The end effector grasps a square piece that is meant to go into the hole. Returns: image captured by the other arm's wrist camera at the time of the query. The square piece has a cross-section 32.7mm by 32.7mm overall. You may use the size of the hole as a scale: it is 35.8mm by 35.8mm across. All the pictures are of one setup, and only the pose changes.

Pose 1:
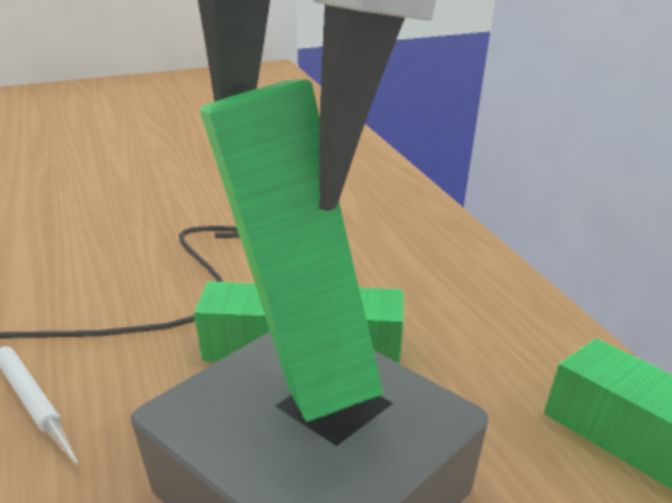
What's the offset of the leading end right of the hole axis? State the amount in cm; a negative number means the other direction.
0.0
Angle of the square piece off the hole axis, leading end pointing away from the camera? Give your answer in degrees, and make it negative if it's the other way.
-11
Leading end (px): (334, 392)

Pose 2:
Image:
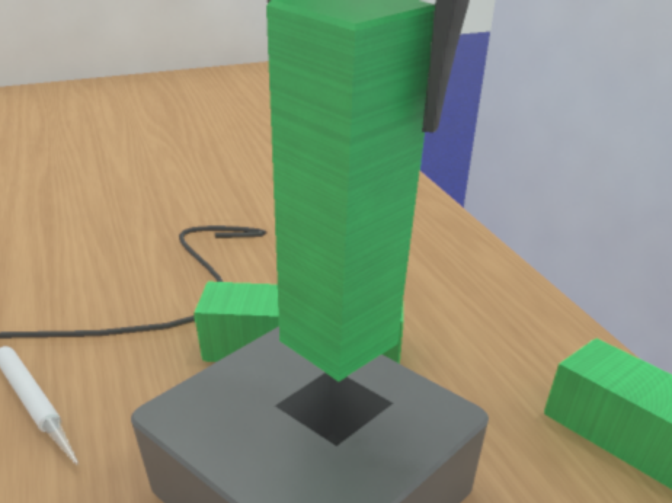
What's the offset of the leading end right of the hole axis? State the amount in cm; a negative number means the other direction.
0.2
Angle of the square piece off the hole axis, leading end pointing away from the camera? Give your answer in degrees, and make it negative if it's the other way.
2
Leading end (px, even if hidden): (338, 345)

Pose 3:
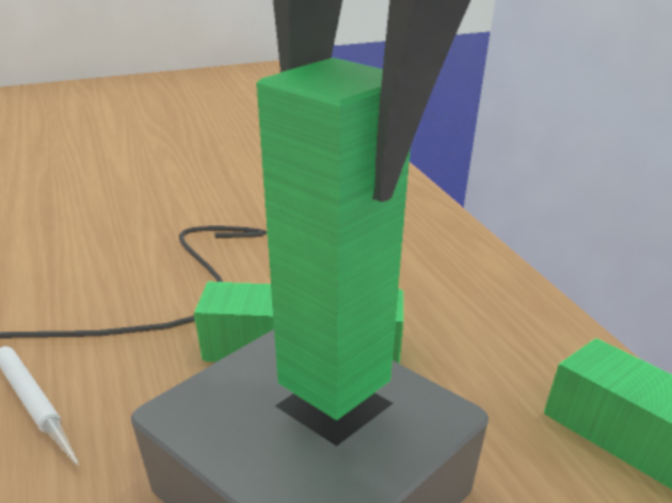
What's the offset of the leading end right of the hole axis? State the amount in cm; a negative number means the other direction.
0.0
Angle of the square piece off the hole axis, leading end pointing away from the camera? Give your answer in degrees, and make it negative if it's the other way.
0
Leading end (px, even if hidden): (334, 384)

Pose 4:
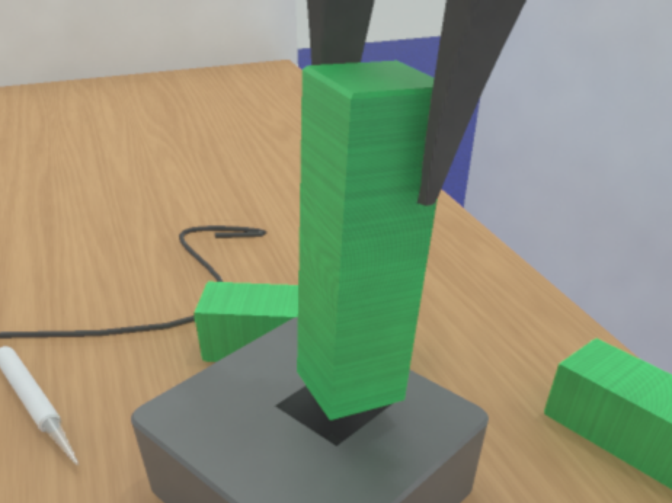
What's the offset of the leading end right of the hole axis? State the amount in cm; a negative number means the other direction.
0.6
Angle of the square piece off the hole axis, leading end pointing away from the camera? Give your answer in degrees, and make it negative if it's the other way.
-2
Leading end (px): (349, 388)

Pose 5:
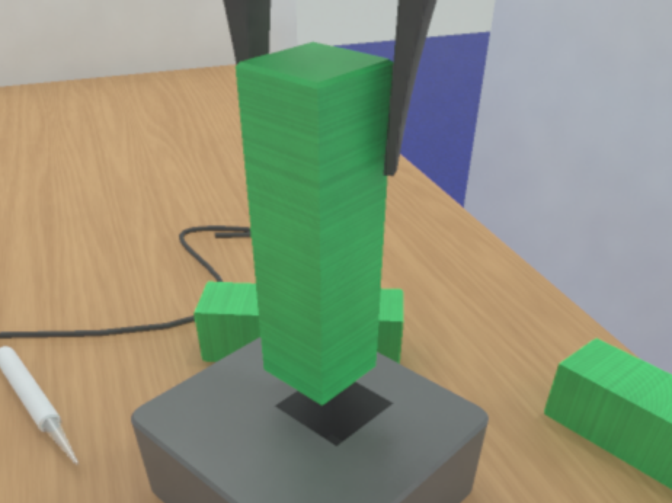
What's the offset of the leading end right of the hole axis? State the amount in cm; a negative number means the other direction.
-0.6
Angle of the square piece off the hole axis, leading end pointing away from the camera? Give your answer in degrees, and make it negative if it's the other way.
1
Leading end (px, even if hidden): (320, 370)

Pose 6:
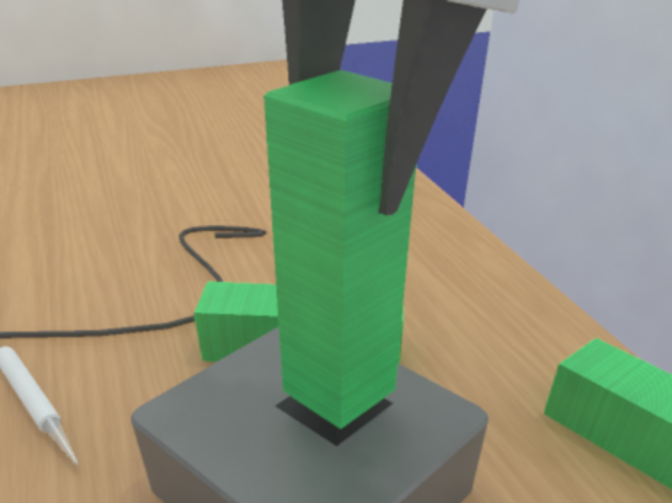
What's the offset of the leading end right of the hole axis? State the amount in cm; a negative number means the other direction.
0.2
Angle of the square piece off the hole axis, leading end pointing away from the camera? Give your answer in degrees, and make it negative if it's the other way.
0
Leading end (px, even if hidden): (339, 392)

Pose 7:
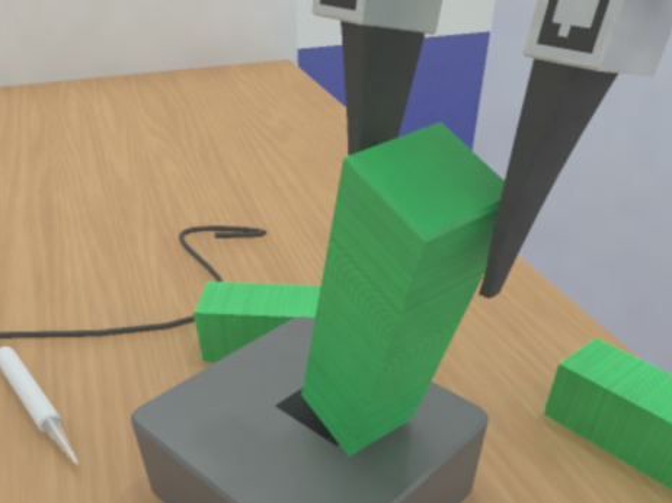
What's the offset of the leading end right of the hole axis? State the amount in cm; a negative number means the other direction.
0.9
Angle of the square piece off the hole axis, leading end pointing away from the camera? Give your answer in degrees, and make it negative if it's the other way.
17
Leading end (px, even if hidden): (356, 407)

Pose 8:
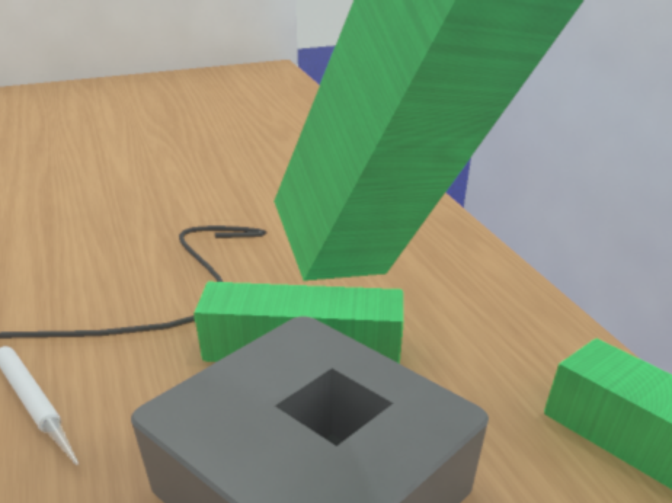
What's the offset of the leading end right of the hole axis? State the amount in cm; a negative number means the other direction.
-0.2
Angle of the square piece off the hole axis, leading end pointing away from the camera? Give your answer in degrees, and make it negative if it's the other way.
22
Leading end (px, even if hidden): (329, 240)
